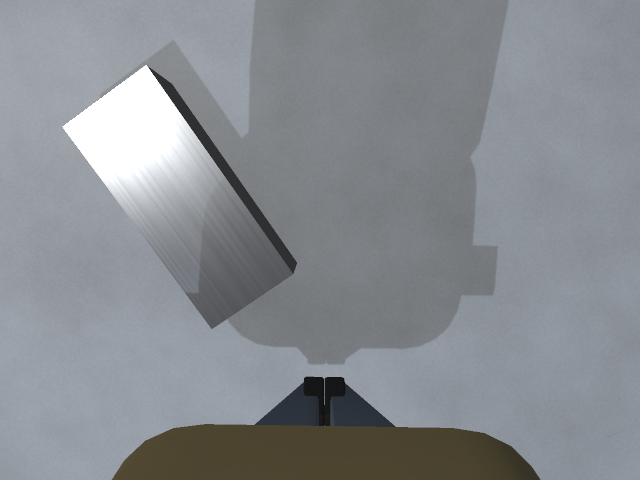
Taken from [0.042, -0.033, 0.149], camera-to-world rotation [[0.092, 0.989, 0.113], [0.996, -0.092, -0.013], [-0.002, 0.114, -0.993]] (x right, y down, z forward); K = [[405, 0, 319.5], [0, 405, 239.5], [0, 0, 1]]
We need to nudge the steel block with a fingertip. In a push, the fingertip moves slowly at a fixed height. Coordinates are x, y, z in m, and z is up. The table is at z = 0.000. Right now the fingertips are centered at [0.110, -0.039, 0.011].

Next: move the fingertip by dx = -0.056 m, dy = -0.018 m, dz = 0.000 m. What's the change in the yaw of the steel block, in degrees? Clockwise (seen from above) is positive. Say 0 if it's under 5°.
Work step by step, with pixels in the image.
The push goes from [324, 386] to [255, 235].
In the image, it goes mostly up.
The center of mass is at [191, 201].
The push's line passes right of the center of mass.
Pushing up, right of the center of mass, turns it counterclockwise.
Answer: -7

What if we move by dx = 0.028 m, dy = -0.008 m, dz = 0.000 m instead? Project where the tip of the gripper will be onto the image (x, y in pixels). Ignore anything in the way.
[309, 461]

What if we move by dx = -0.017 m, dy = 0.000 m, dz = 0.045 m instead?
[319, 409]
